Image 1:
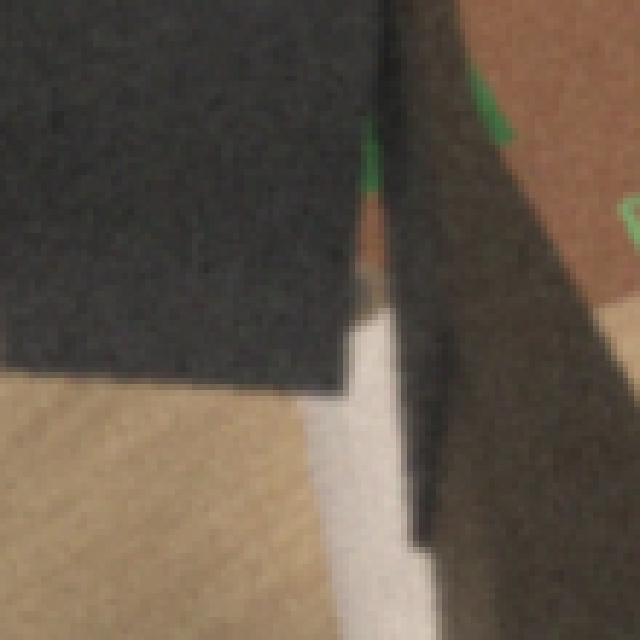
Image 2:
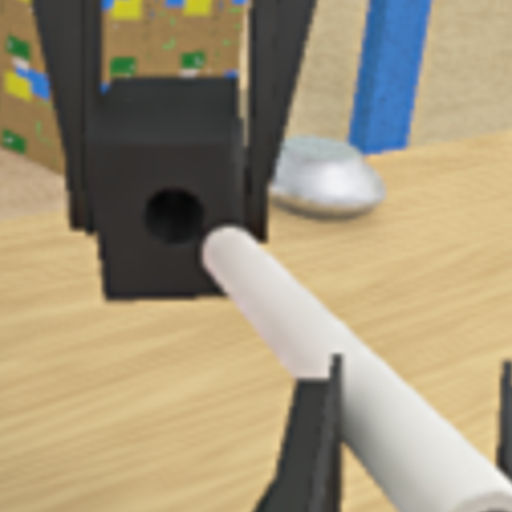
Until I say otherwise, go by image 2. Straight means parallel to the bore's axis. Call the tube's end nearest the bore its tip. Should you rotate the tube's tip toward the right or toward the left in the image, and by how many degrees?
Toward the right, 8°

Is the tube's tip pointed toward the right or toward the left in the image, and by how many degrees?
Toward the left, 8°

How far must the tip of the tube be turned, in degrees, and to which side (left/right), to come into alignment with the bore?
8 degrees, right

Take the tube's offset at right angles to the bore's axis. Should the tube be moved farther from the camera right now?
No

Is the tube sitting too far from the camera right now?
Yes

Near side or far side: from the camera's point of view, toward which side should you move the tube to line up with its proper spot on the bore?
Near side

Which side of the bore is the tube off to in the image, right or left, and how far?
Right, 7.4 mm

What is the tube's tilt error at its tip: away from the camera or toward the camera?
The tip is off by 12° away from the camera.
